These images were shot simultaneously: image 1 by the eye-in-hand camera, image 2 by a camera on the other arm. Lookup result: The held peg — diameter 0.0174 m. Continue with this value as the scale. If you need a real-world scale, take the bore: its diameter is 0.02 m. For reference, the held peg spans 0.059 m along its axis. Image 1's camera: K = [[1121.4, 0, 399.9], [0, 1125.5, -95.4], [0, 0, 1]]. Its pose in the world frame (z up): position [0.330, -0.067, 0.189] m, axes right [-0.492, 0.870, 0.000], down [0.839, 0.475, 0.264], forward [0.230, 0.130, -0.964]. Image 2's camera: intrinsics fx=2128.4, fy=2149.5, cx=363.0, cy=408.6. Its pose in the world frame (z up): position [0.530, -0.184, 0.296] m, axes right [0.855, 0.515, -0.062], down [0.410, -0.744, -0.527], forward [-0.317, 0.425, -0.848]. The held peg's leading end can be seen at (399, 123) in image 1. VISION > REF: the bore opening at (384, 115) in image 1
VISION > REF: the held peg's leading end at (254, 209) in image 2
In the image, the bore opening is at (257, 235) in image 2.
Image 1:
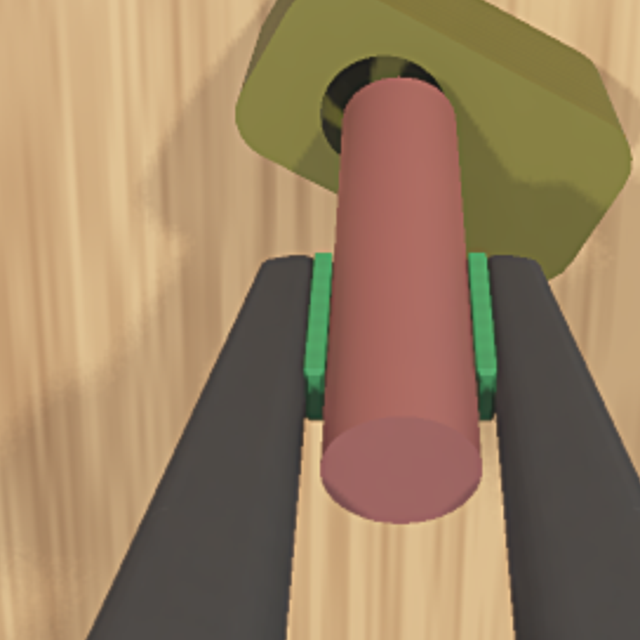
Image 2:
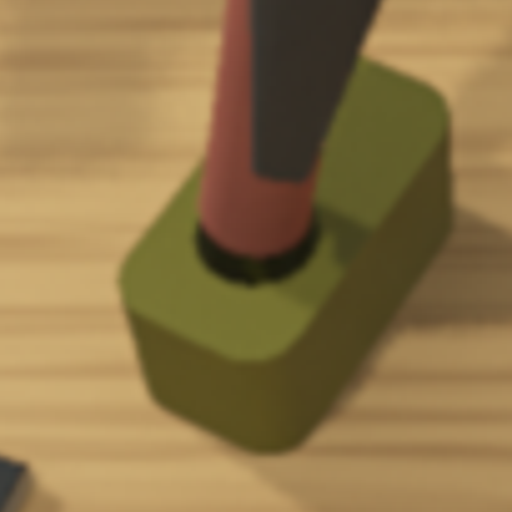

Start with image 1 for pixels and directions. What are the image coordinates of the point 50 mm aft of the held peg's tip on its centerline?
(400, 403)

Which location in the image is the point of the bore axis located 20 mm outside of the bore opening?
(382, 179)

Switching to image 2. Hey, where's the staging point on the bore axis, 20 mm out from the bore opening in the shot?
(243, 154)

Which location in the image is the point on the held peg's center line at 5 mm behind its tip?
(257, 189)

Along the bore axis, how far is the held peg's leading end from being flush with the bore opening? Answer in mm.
3.5 mm

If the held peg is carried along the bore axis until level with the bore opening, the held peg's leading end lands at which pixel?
(256, 222)

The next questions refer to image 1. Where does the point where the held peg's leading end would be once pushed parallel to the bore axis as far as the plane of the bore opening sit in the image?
(399, 113)

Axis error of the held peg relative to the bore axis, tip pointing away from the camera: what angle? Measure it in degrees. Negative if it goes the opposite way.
-12

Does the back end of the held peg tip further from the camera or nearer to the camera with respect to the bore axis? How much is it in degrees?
further, 12°
